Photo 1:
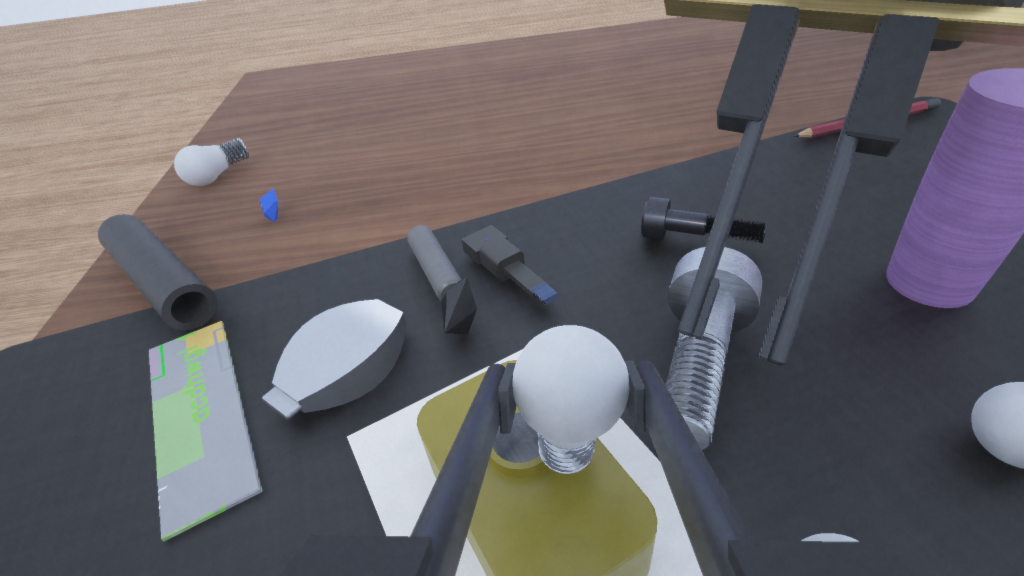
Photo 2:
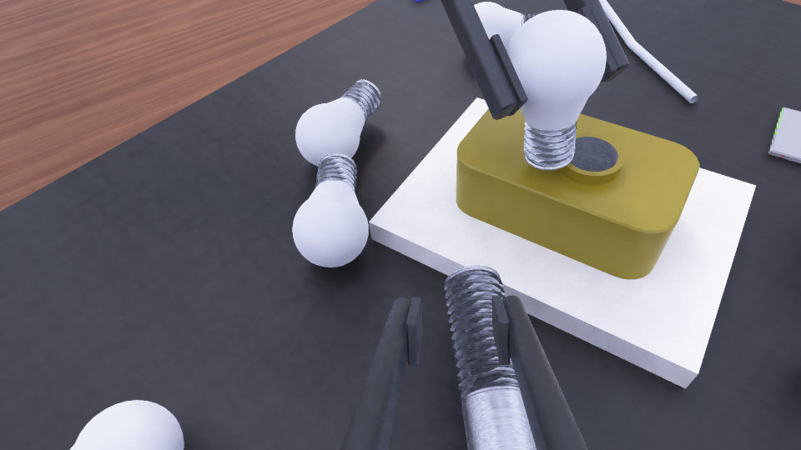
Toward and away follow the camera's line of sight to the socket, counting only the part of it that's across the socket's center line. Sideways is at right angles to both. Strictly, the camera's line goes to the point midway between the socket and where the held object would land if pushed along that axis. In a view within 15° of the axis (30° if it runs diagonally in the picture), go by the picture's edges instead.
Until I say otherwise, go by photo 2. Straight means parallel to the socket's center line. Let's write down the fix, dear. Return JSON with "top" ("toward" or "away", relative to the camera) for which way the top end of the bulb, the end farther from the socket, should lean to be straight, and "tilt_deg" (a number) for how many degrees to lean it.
{"top": "toward", "tilt_deg": 2}
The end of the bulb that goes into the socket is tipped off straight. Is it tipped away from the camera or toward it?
toward
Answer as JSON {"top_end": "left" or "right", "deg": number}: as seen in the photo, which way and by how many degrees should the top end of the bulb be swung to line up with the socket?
{"top_end": "right", "deg": 6}
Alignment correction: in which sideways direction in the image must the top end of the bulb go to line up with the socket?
Right
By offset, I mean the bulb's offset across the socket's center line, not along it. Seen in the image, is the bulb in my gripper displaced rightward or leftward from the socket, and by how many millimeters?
Leftward, 14 mm
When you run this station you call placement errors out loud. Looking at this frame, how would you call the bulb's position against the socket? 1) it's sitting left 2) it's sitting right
1
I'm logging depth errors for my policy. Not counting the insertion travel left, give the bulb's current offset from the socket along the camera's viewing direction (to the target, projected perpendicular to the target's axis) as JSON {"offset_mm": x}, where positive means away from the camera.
{"offset_mm": -6}
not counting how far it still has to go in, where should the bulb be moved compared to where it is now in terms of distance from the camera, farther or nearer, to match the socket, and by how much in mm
farther, 6 mm
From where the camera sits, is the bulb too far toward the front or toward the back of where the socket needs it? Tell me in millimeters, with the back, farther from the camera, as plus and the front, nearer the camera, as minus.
-6 mm
